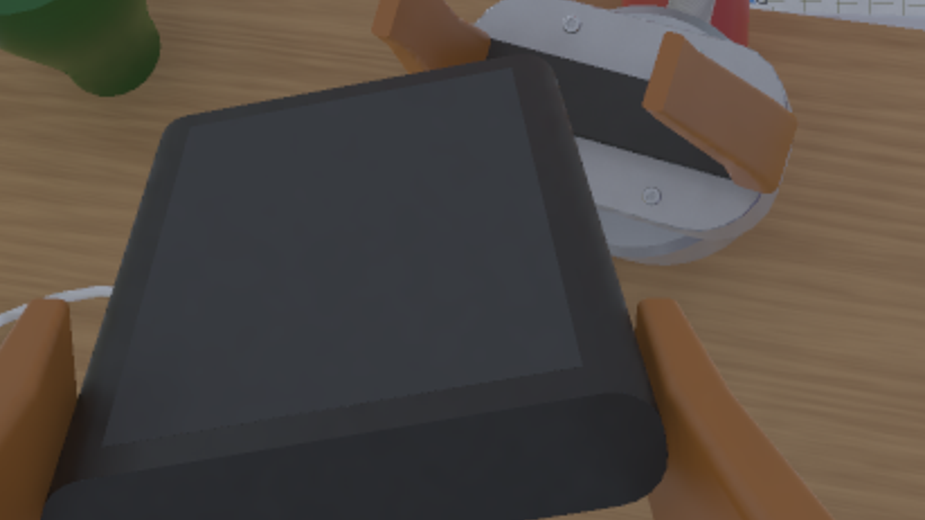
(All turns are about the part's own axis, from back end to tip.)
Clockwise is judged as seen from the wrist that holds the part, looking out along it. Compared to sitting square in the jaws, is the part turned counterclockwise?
Yes
